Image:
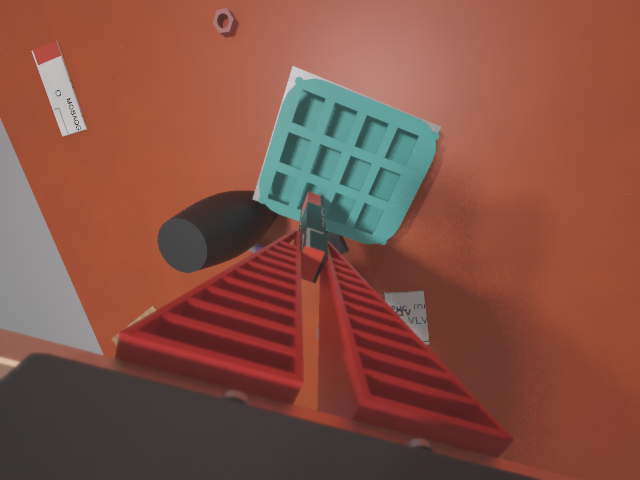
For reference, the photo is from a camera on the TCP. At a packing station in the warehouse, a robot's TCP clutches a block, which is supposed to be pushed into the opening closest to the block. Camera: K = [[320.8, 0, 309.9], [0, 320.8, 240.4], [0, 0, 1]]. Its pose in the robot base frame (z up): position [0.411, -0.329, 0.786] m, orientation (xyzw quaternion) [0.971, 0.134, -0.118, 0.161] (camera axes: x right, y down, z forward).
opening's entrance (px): (311, 199)
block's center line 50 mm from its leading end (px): (311, 230)
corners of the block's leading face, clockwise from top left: (308, 191), (322, 196), (314, 216), (300, 211)
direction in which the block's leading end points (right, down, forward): [0.01, -0.38, 0.92]
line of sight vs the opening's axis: 15.4°
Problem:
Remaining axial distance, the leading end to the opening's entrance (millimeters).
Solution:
Can't tell exactly at this size: roughly 0 to 16 mm. A closer look would help.
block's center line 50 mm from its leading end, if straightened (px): (311, 231)
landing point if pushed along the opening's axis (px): (311, 202)
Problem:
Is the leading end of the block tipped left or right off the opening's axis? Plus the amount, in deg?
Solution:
right, 0.3°
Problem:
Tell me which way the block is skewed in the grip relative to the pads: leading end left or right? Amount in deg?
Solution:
right, 0.6°
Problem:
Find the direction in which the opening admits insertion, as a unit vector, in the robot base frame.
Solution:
[-0.28, 0.04, -0.96]
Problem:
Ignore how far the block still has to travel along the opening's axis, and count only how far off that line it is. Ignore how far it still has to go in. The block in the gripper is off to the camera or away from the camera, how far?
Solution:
Away from the camera, 2.3 mm.
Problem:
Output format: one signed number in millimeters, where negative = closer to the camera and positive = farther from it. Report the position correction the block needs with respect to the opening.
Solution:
-2.3
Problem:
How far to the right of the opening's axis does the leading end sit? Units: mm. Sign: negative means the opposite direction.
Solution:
-0.2
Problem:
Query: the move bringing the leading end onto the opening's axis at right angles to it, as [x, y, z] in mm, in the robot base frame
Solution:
[-0.3, 2.3, 0.2]
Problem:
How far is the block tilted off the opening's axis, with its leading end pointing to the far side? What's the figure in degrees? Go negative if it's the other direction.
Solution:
0.3
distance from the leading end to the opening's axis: 2.3 mm
